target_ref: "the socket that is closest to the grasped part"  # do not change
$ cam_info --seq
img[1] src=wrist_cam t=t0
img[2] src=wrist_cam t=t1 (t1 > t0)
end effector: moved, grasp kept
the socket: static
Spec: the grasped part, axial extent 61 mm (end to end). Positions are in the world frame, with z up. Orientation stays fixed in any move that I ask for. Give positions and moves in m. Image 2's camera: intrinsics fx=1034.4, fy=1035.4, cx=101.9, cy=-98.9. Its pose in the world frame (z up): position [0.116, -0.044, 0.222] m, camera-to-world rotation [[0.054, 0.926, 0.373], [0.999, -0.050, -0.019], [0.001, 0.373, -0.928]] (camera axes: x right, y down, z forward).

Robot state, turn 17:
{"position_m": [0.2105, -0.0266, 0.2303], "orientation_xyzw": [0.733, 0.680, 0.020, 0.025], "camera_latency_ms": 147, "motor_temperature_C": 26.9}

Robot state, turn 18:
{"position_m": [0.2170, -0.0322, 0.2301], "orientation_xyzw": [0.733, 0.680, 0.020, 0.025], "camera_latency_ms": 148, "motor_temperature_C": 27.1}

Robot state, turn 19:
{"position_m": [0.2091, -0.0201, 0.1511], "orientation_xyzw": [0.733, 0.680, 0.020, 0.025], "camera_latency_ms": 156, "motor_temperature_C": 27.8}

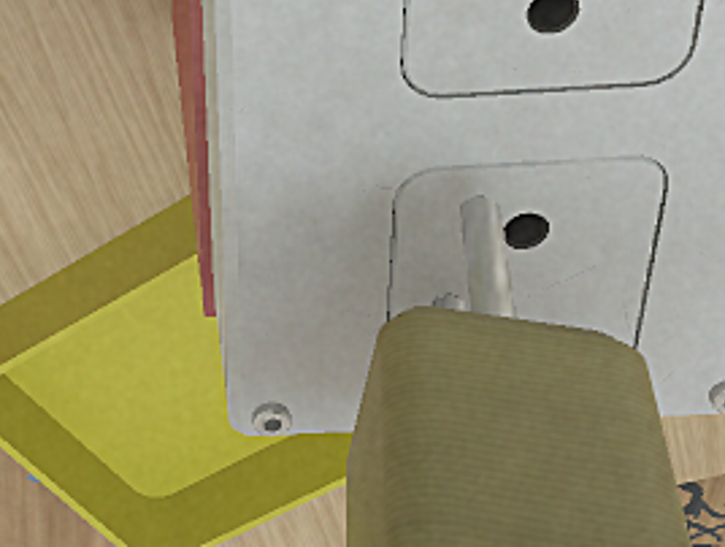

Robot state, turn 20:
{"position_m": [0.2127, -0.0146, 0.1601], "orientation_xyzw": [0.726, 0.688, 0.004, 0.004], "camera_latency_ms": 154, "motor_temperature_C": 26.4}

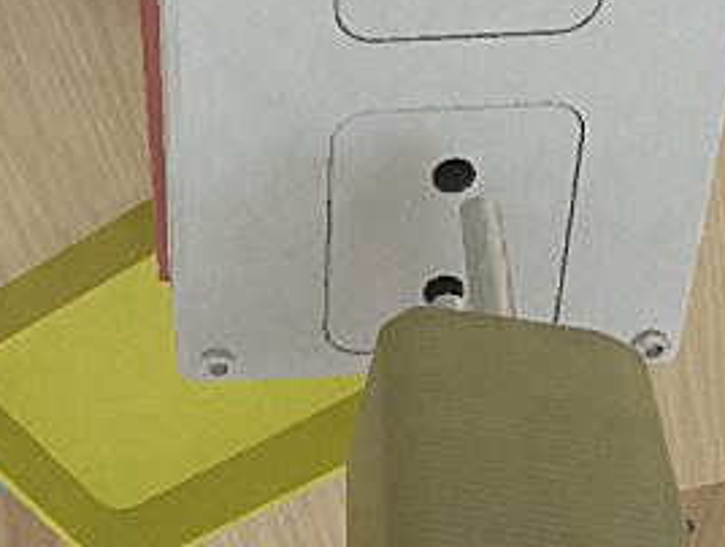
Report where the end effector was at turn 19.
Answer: [0.2091, -0.0201, 0.1511]

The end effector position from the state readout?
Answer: [0.2127, -0.0146, 0.1601]

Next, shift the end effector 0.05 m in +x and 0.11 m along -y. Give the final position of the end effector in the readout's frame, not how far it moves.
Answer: [0.2627, -0.1246, 0.1601]
